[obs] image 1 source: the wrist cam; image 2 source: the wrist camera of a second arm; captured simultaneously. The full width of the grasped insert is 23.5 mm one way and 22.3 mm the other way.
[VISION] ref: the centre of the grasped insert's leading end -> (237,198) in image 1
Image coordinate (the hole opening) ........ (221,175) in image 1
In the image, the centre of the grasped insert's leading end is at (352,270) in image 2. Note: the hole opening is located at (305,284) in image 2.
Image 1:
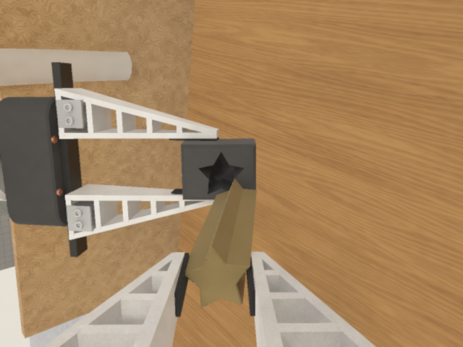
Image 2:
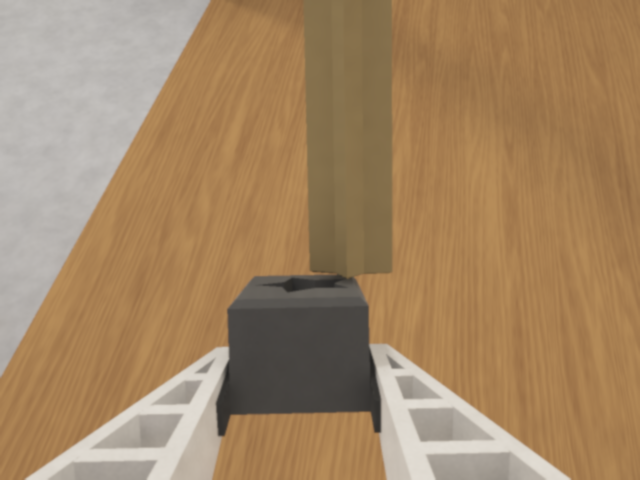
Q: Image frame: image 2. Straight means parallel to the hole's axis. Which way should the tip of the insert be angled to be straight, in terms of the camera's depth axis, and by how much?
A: Toward the camera, 4°
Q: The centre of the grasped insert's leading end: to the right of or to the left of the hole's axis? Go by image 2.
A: Right
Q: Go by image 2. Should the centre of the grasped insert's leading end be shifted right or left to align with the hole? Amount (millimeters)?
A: Left, 13.0 mm
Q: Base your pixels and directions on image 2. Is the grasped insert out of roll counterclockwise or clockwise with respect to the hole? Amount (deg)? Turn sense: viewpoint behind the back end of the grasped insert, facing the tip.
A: Counterclockwise, 8 deg
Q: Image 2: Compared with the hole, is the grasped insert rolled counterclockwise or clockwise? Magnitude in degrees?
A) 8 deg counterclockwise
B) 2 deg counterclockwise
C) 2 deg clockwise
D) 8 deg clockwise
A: A
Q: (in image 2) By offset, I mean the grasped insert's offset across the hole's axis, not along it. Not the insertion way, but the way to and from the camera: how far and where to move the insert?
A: 9.6 mm closer to the camera
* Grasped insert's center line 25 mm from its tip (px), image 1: (234,211)
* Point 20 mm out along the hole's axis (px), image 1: (220,183)
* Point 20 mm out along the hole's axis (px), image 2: (304,210)
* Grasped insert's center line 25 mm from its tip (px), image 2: (351,183)
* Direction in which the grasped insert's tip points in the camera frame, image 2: [0.02, 0.99, 0.15]
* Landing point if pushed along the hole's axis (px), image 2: (352,278)
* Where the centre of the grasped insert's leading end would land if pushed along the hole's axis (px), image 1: (237,197)
